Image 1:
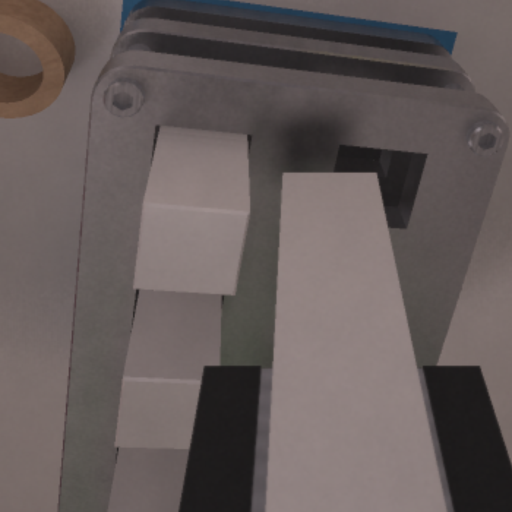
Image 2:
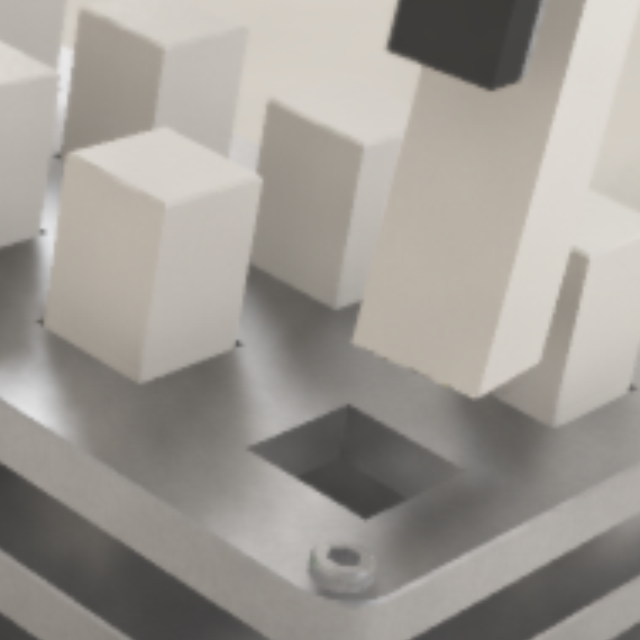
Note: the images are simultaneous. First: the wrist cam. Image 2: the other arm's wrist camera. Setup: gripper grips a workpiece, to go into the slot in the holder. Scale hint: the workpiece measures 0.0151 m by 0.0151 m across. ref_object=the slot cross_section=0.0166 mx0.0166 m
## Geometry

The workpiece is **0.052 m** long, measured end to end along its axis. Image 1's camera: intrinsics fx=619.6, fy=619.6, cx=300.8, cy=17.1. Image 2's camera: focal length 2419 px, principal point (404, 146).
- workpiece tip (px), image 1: (328, 210)
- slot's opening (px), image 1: (374, 188)
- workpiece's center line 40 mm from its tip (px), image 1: (345, 444)
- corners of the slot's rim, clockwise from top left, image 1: (339, 144), (427, 153), (406, 229), (322, 221)
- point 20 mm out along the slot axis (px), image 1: (402, 264)
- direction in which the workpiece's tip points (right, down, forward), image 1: [0.00, -0.32, 0.95]
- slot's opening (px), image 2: (356, 459)
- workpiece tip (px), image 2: (446, 355)
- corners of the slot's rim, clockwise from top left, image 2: (245, 448), (348, 404), (466, 471), (365, 520)
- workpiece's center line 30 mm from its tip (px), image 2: (516, 91)
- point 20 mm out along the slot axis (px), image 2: (389, 289)
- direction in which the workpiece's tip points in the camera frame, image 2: [-0.23, 0.92, 0.30]
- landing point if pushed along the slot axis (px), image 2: (429, 437)
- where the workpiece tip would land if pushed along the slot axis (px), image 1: (320, 176)
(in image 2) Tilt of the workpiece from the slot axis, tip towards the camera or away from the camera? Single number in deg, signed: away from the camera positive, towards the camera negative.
-5
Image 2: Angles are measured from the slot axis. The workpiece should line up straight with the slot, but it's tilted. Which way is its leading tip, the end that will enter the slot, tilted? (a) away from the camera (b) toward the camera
b
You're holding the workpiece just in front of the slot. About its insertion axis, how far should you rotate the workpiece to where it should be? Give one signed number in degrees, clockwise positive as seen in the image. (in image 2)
+10°
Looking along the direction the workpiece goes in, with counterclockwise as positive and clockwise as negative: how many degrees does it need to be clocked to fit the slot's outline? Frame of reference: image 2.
-10°
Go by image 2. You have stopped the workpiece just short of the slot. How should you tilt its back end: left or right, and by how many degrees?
Left, 3°
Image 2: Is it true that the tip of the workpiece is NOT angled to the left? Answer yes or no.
no
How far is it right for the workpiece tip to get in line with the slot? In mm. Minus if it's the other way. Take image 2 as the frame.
-7
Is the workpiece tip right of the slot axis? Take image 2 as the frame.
yes
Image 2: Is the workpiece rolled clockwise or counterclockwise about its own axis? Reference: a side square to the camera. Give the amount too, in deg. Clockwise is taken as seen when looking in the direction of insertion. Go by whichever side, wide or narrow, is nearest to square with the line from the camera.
clockwise, 22°
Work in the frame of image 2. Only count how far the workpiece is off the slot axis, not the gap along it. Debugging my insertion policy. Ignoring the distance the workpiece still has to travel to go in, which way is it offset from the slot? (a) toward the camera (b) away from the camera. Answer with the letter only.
b
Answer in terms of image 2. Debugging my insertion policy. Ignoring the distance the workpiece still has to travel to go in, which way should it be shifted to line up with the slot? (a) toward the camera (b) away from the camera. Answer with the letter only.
a
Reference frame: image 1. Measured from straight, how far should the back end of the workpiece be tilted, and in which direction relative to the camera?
2°, away from the camera
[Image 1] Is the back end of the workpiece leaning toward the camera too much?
Yes
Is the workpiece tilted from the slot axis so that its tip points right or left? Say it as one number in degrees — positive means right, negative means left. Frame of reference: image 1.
5
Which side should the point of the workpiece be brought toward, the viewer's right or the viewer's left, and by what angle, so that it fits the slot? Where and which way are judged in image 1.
The viewer's left, 5°
